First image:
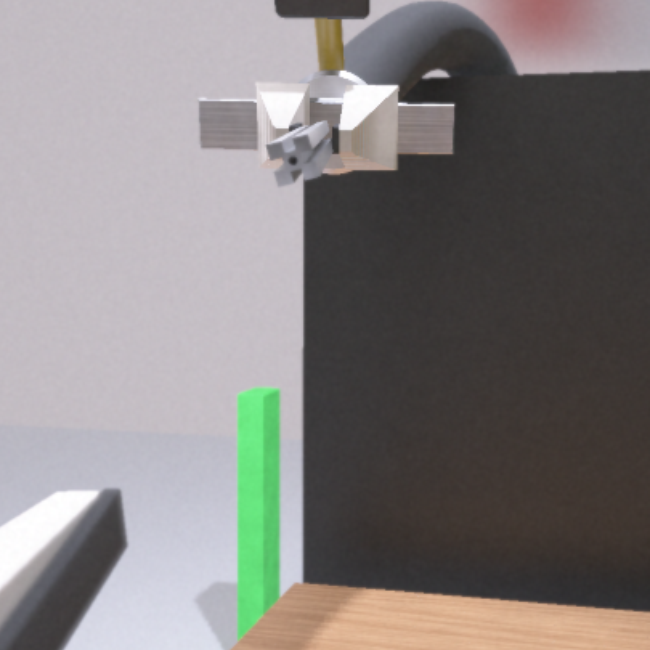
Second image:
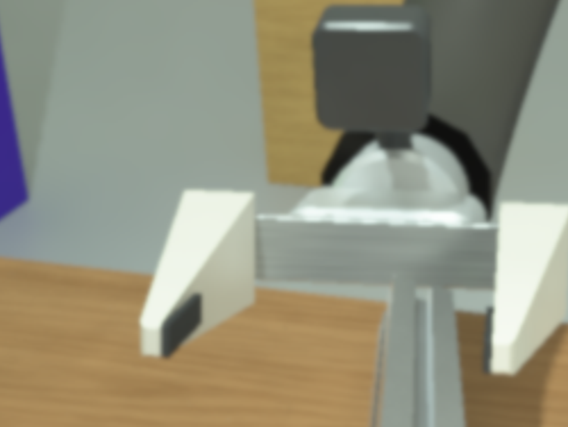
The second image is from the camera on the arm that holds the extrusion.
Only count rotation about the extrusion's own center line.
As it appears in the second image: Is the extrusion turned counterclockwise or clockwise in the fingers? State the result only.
clockwise
